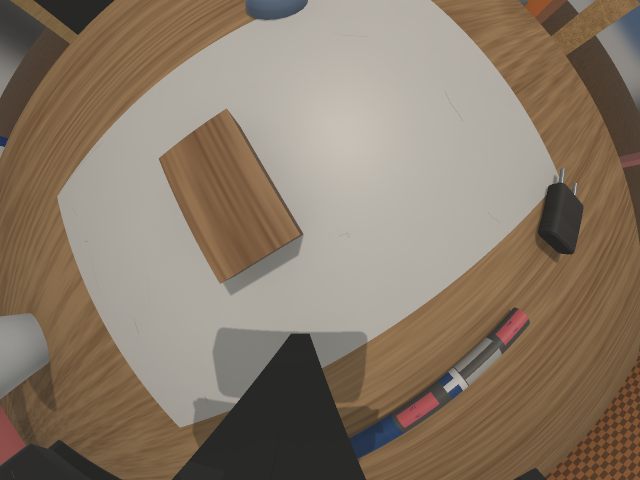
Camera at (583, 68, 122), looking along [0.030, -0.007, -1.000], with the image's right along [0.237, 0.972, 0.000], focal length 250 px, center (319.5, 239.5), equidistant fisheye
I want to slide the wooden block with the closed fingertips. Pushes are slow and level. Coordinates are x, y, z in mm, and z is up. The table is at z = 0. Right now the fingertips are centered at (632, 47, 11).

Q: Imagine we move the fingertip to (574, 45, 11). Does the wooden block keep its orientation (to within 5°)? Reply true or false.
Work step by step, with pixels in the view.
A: The push goes from (300, 341) to (265, 225).
In the view, it goes mostly up.
The center of mass is at (228, 194).
The push's line passes right of the center of mass.
Pushing up, right of the center of mass, turns it counterclockwise.
Answer: false

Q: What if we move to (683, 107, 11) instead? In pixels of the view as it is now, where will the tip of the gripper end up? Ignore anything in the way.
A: (428, 389)

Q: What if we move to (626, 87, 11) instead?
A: (379, 311)

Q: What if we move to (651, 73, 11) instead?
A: (362, 363)
